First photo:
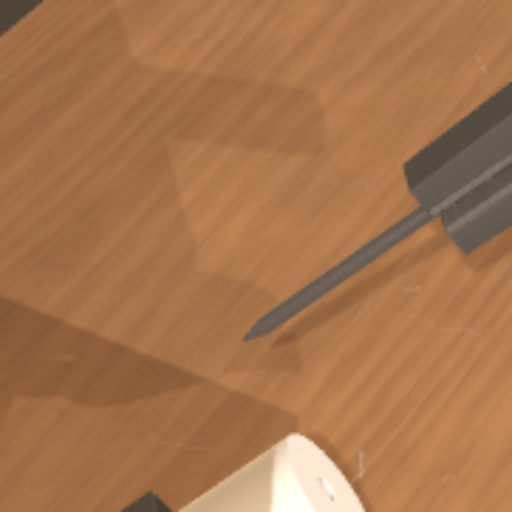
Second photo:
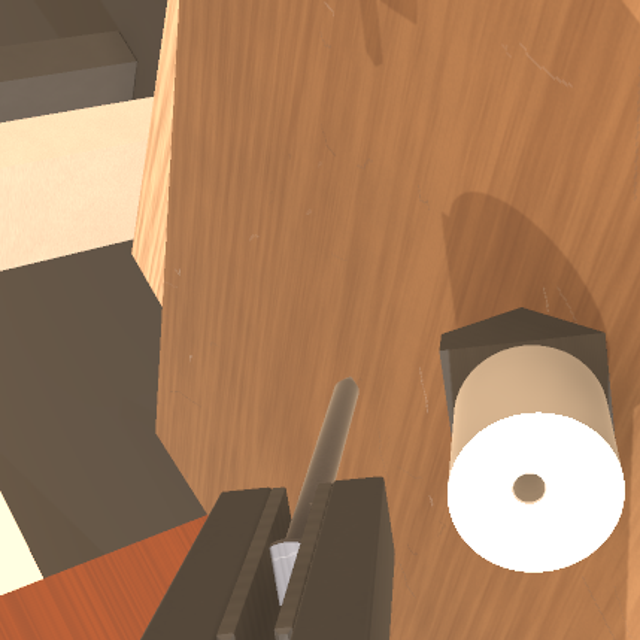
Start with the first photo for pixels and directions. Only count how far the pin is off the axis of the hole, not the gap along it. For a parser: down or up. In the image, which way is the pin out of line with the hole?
up

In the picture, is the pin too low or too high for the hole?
It's too high in the picture.

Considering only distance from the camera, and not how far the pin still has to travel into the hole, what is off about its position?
It is too far from the camera

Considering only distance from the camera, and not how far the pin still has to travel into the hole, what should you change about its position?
Move it closer to the camera
